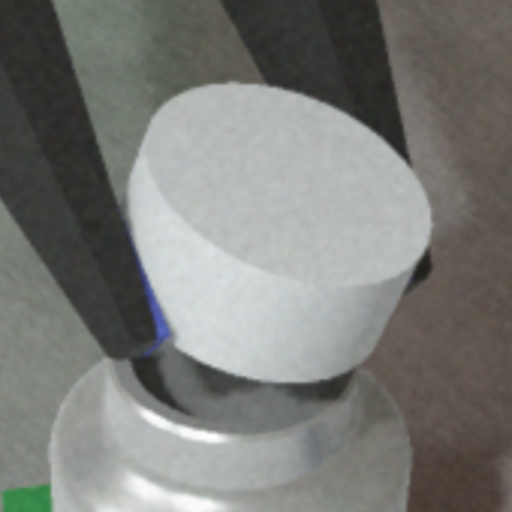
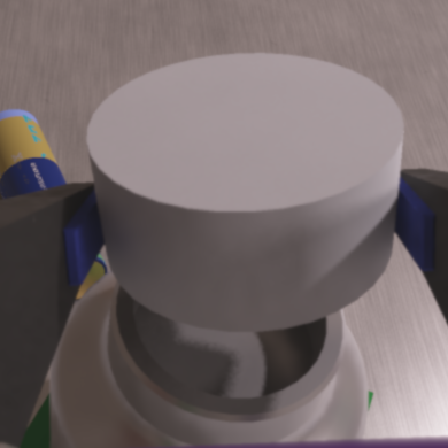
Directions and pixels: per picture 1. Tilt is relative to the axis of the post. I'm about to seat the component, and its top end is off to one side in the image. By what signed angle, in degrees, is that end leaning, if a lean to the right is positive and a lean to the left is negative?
17°
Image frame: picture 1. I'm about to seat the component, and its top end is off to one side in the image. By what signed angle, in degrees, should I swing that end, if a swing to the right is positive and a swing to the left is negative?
-17°
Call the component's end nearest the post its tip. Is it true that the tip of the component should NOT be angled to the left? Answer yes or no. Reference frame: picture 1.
yes
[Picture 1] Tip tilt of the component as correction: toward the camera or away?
As correction, the tip should be tilted 3° toward the camera.
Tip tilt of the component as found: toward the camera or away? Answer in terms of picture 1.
As found, the tip is tilted 3° away from the camera.
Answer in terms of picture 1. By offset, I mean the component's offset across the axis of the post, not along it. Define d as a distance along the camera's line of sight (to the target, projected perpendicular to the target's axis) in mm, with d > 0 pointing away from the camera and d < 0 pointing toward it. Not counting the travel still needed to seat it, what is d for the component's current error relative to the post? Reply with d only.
-2.8
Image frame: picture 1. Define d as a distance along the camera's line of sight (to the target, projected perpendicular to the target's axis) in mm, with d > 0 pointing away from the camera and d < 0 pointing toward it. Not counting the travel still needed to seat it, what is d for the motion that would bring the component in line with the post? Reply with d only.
2.8
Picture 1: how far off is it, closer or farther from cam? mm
closer, 2.8 mm
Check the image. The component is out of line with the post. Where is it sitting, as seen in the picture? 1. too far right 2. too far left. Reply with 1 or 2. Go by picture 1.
1
